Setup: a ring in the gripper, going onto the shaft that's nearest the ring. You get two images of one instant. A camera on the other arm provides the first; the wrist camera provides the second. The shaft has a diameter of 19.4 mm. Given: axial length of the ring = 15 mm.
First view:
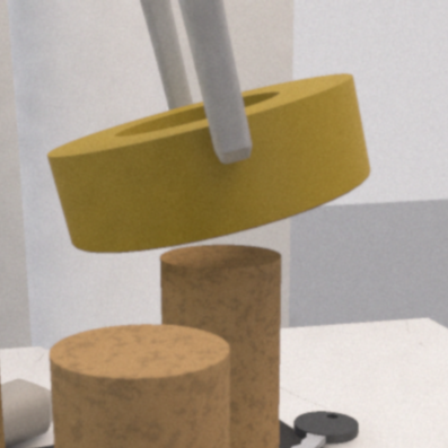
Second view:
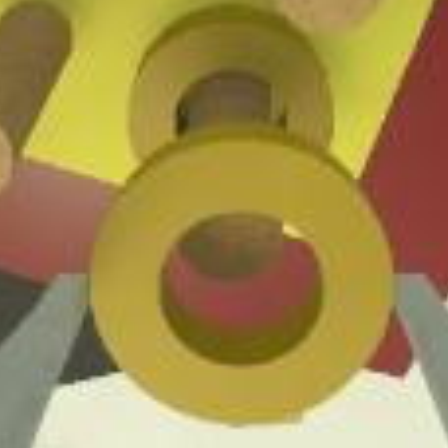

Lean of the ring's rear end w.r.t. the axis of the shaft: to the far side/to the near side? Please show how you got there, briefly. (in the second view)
If it were straight, the ring would be seen about 32° from end-on
It's seen about 19° from end-on
Its rear end leans 32 - 19 = 13° to the near side, so its leading end points to the far side
Answer: near side
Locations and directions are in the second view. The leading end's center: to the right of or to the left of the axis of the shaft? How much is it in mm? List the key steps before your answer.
Leading end at [241, 260], shaft at [229, 237]
Gap along the axis ≈ 7.8 mm
Pushed straight on, it lands at [241, 236]
Its miss has a component of 11.7 px right
Scale that way ≈ 5.55 px/mm
Offset = 11.7 / 5.55 = 2.1 mm
Answer: 2.1 mm right
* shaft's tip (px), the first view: [220, 255]
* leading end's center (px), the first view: [217, 205]
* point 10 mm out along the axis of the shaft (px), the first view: [220, 193]
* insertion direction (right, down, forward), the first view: [0.03, 0.97, 0.25]
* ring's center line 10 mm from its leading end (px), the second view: [241, 280]
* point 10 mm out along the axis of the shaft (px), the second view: [229, 267]
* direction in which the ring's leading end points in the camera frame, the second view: [0.00, -0.19, 0.98]
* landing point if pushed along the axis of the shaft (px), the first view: [217, 253]
